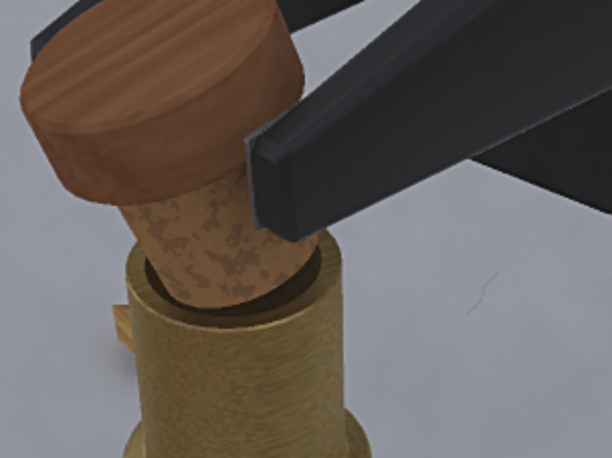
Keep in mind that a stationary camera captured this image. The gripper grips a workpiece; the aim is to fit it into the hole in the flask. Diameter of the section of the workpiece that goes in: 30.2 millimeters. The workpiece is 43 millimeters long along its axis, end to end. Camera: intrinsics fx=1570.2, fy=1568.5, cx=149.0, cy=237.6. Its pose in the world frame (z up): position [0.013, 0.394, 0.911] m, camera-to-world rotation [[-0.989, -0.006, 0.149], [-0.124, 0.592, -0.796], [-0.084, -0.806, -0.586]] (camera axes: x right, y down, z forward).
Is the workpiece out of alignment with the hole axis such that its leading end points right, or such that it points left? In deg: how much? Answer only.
Right, 18°

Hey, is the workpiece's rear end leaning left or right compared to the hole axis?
Left

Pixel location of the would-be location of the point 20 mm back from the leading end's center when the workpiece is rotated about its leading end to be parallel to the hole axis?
[234, 150]

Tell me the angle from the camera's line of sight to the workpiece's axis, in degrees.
55°

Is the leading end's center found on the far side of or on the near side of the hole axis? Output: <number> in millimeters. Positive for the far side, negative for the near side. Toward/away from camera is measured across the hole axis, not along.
-4.0

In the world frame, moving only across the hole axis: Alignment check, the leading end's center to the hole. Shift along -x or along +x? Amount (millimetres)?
+x, 1.9 mm

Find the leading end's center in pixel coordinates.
[240, 250]

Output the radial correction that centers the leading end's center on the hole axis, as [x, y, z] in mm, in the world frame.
[1.9, -3.8, 0.0]

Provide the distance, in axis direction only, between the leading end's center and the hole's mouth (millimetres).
5.2 mm

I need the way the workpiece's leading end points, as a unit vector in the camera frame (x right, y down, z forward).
[0.38, 0.75, 0.54]

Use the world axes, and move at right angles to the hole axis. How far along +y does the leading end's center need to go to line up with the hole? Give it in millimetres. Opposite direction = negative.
-3.8

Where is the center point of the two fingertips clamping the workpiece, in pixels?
[149, 140]

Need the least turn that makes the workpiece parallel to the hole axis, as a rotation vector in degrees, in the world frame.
[2, -18, 0]

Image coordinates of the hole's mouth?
[232, 261]

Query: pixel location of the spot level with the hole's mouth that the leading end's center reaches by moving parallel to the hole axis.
[241, 274]

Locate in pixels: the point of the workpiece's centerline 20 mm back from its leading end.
[196, 157]

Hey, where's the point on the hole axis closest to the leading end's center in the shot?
[231, 236]
